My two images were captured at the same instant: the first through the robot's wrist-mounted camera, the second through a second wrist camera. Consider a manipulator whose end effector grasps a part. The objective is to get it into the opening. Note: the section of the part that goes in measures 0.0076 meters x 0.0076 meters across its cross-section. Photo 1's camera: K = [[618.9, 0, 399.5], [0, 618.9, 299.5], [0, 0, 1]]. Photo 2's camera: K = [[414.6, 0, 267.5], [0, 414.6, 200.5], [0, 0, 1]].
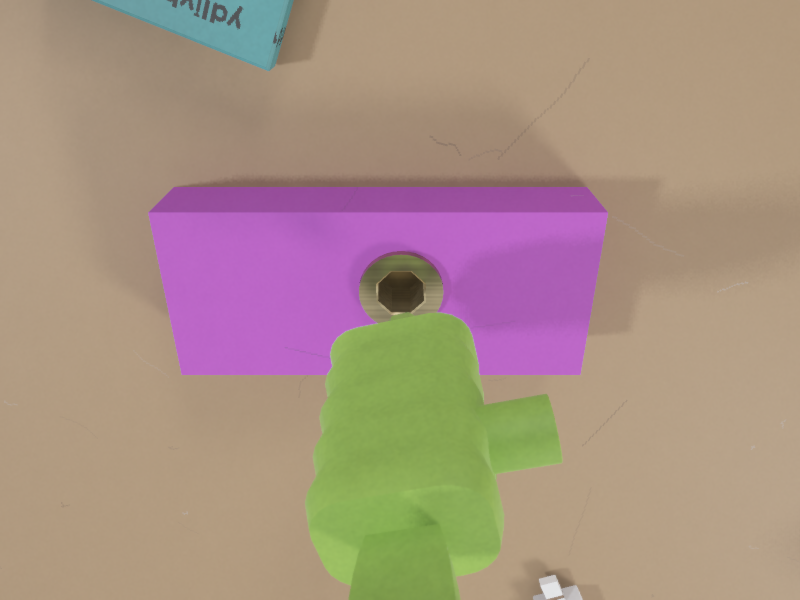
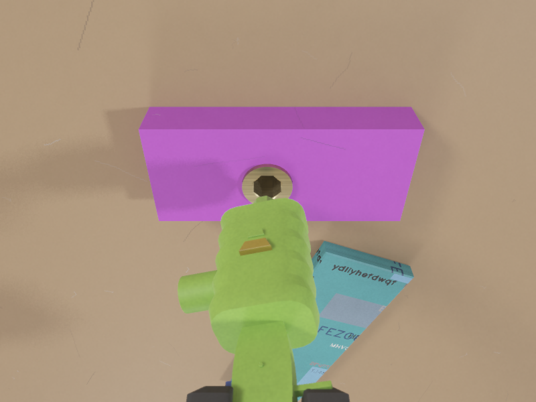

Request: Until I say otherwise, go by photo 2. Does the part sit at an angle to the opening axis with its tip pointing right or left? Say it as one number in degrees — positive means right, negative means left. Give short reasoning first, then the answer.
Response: Tip at [264, 204]
50 mm back along its center line: [264, 356]
If it were straight, that would be at [263, 363]
The difference has a component of 1.2 px right
At about 5.03 px/mm, that's 1.2 / 5.03 = 0.2 mm
Its rear end leans asin(0.2 / 50) = 0° that way
Final answer: 0
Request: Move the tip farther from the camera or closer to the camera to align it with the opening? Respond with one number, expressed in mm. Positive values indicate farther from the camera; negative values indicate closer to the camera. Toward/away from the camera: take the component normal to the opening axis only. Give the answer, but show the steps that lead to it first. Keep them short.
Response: Photo 2: tip at [264, 204], opening at [267, 187]
Photo 1: tip at [405, 327], opening at [401, 293]
Let g be the gap along the axis, d the offset away from photo 2's camera, and s the offset to the right in photo 2
s ≈ -0.7 mm
In photo 2 it looks 4.9 mm out along the axis: 0.6 g + 0.8 d = 4.9
In photo 1 it looks 6.0 mm out along the axis: 0.47 g - 0.88 d - 0.01 s = 6.0
Solving: g = 10.1 mm, d = -1.4 mm
Final answer: 1.4
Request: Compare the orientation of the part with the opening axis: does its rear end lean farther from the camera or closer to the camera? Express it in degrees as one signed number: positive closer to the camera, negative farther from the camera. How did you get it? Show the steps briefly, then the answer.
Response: If it were straight, the part would be seen about 40° from end-on
It's seen about 37° from end-on
Its rear end leans 40 - 37 = 3° closer to the camera, so its tip points farther from the camera
Final answer: 3
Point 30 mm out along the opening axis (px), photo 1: [401, 389]
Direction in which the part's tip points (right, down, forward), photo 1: [0.01, -0.52, 0.85]
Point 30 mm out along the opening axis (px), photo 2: [267, 257]
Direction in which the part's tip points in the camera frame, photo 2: [-0.01, -0.59, 0.81]
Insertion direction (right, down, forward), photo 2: [0.00, -0.63, 0.78]
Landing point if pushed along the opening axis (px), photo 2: [265, 184]
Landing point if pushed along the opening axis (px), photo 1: [404, 300]
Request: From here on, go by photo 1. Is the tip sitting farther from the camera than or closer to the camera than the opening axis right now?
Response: Farther
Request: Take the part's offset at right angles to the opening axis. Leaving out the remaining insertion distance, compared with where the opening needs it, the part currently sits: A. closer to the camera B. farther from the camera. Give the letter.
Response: B
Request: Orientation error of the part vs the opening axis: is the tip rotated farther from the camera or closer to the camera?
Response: Closer
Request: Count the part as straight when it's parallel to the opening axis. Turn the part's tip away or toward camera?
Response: away
